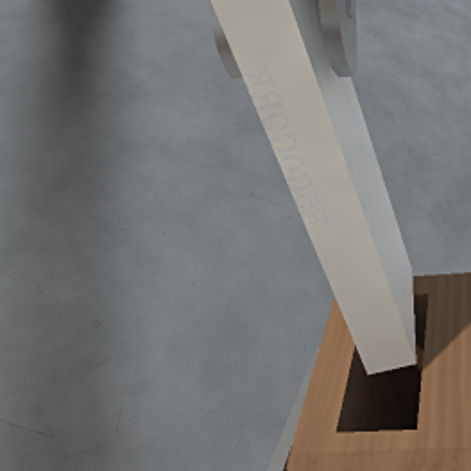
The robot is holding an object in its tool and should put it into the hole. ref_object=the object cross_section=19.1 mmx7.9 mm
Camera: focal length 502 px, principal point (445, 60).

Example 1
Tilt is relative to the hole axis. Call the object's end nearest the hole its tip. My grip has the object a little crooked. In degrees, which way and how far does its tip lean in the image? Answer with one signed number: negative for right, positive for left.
-3°
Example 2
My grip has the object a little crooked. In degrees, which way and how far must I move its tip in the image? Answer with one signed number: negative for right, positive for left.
3°
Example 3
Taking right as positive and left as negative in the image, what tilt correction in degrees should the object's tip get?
-3°
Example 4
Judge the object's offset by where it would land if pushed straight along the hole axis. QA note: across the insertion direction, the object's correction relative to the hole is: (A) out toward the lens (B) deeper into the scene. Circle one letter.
A
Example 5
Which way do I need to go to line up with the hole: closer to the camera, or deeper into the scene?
Closer to the camera.
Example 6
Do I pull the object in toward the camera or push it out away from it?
Pull it in toward the camera, 4.9 mm.
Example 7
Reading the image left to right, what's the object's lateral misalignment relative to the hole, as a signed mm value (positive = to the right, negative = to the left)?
+2.4 mm
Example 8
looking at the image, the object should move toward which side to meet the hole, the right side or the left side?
the left side
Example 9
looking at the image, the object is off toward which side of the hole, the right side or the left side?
the right side
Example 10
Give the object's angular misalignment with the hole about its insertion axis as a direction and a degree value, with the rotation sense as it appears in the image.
anticlockwise 8 deg
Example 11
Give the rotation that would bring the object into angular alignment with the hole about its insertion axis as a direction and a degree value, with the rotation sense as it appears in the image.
clockwise 8 deg
